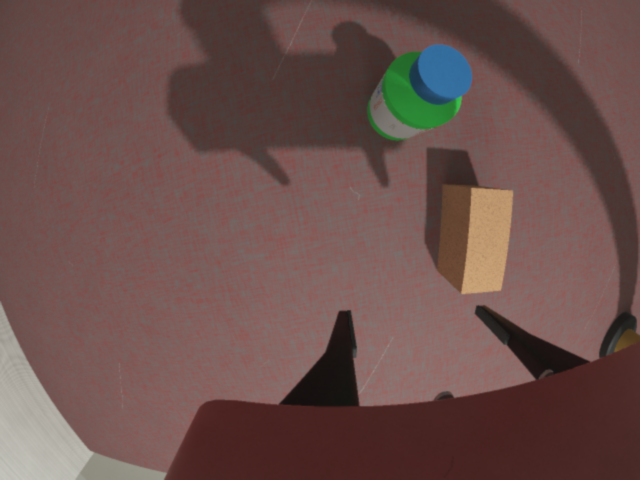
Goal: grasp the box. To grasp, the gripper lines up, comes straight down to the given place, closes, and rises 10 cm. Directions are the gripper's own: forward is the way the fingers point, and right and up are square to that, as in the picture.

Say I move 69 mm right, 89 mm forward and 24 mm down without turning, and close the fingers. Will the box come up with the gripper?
No.
